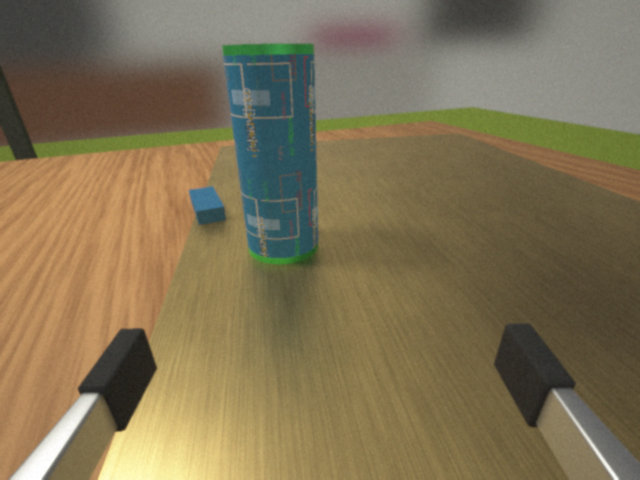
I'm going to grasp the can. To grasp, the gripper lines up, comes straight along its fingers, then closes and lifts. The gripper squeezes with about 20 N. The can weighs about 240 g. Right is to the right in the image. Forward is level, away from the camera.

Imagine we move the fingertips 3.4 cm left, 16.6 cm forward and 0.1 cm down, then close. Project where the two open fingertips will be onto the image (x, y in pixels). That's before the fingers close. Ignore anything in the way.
(208, 163) and (333, 161)

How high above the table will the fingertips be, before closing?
6.6 cm

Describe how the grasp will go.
It's held firmly, and lifts cleanly.
